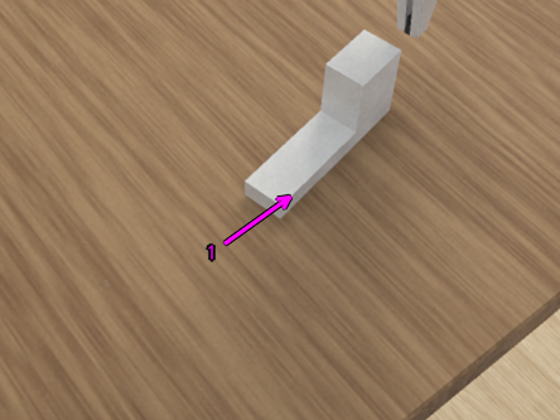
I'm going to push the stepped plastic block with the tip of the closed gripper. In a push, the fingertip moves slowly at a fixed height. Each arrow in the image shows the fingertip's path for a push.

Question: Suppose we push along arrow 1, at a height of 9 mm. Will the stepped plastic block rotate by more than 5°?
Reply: No.
